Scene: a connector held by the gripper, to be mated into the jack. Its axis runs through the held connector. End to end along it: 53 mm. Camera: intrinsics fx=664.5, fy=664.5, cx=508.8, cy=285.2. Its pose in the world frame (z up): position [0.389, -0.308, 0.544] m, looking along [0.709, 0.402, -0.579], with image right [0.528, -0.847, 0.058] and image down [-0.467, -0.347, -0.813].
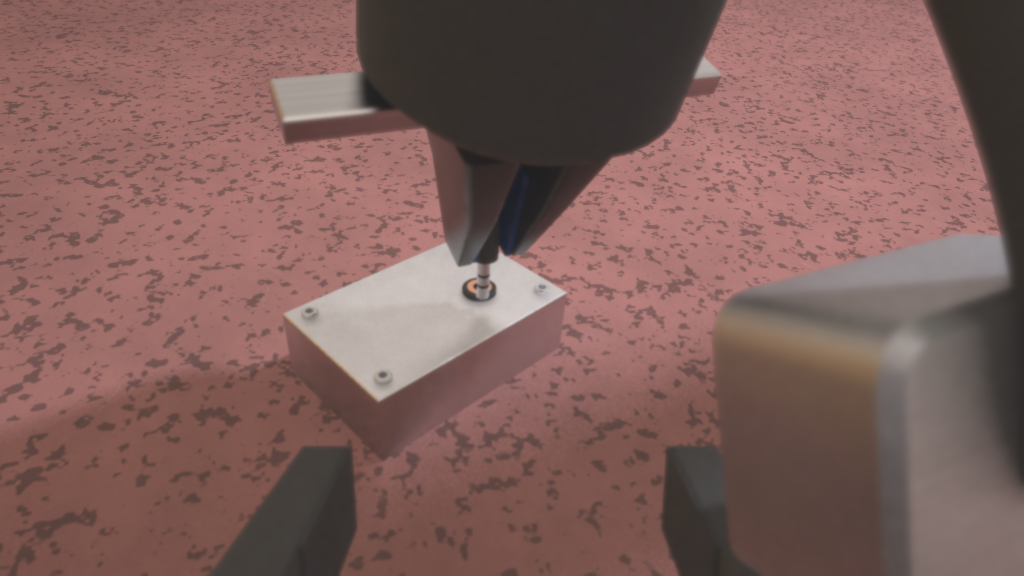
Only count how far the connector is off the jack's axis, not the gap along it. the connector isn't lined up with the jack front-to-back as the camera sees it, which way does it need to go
back, away from the camera

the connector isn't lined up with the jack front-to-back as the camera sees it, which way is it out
forward, toward the camera

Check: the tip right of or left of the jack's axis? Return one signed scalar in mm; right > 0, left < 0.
1.1

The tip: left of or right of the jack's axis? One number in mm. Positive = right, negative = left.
1.1

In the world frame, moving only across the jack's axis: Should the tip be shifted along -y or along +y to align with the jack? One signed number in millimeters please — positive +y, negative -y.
6.0

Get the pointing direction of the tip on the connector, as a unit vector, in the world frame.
[0.00, 0.00, -1.00]

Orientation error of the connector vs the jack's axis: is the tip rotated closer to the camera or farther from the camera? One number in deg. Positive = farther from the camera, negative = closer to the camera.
0

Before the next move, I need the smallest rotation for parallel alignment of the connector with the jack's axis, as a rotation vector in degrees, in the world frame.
[0, 0, 0]

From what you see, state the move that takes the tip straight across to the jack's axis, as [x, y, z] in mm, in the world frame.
[7.4, 6.0, 0.0]
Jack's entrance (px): (479, 286)
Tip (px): (482, 297)
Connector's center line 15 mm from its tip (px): (484, 253)
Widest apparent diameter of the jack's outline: 13 px
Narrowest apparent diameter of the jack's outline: 8 px
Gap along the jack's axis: 3.0 mm
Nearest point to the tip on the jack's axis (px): (479, 278)
